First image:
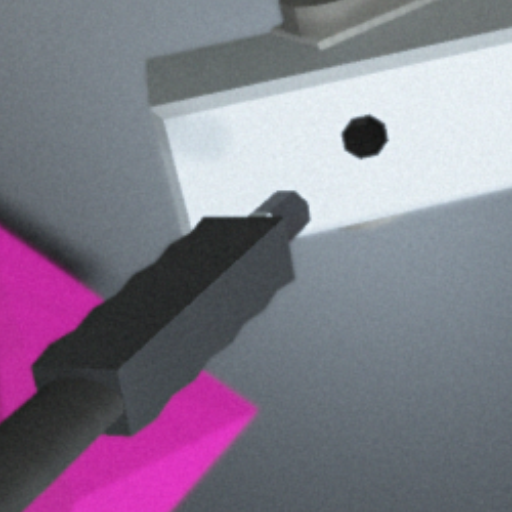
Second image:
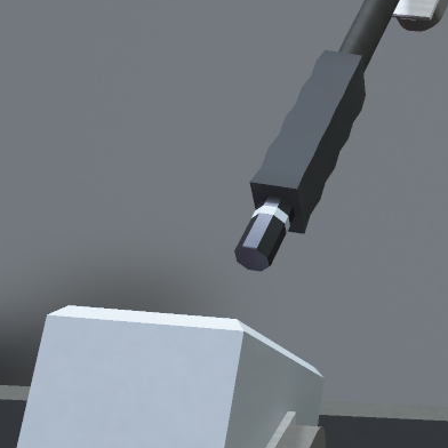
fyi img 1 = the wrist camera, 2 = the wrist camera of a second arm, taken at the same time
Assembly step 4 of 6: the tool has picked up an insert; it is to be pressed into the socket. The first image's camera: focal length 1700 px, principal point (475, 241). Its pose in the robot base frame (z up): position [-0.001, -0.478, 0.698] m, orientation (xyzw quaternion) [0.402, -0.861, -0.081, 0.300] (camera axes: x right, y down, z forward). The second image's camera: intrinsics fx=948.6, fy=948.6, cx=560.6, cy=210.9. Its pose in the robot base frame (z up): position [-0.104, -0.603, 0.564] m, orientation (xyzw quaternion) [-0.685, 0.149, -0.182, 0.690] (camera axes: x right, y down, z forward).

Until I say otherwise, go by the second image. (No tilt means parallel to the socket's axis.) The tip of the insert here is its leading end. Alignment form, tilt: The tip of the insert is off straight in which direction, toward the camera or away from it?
The tip is off straight by 27° toward the camera.

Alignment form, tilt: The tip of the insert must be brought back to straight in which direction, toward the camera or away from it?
The tip must be brought back 27° away from the camera.
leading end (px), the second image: (252, 259)
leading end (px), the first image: (290, 210)
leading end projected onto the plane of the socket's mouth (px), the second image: (236, 352)
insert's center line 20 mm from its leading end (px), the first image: (194, 298)
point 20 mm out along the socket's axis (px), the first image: (396, 216)
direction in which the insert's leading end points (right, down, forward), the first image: [0.31, -0.39, 0.87]
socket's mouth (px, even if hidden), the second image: (222, 342)
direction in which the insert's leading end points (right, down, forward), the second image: [-0.13, 0.69, -0.71]
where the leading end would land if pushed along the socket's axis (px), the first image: (278, 165)
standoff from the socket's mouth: 11.3 mm
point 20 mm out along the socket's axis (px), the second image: (252, 169)
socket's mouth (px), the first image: (364, 136)
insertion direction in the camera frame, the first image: [-0.20, -0.42, 0.89]

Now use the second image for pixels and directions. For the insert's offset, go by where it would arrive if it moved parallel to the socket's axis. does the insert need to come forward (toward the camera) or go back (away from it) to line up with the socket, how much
forward, 9.0 mm

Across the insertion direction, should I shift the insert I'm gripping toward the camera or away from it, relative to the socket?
I should shift it toward the camera.

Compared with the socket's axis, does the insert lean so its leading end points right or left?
left

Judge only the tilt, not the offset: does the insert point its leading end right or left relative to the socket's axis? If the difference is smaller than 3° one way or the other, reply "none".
left

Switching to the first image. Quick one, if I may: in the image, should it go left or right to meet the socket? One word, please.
right
